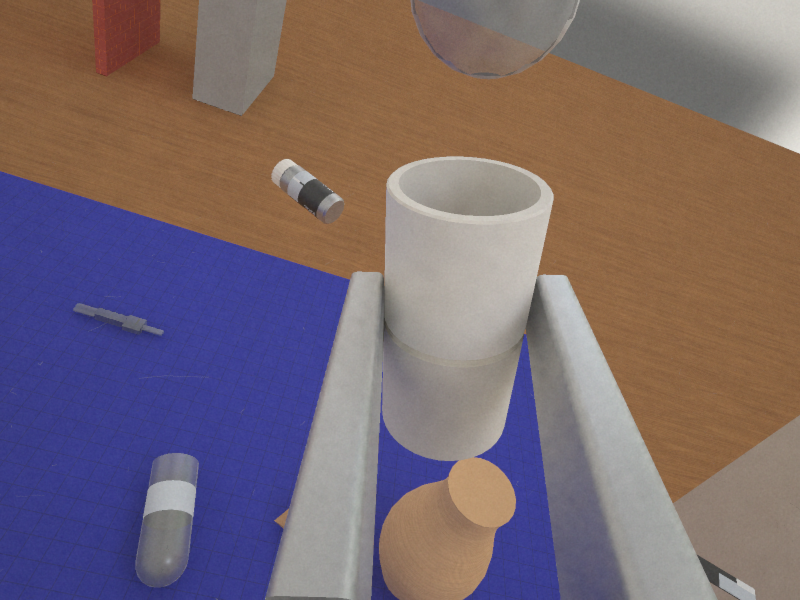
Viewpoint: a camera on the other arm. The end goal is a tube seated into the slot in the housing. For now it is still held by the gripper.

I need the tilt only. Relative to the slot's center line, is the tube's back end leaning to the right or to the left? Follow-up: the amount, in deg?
left, 1.3°

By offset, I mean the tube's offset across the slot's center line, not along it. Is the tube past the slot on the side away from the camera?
No

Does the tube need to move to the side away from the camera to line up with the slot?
Yes

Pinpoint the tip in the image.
(485, 75)

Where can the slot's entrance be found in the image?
(469, 184)

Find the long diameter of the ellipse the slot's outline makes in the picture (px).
143 px

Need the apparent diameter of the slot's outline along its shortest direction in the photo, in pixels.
55 px

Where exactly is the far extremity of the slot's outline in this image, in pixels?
(472, 160)

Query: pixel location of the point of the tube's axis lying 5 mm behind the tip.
(489, 40)

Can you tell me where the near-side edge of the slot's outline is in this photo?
(465, 215)

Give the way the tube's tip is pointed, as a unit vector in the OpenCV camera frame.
[-0.01, 0.82, 0.57]

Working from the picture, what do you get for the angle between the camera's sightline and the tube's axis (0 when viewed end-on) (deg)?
78.7°

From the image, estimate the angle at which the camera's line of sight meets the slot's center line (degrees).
67.9°

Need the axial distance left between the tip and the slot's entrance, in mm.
20.2 mm

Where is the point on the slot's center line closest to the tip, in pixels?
(482, 68)

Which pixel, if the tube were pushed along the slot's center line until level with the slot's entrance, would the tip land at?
(471, 196)
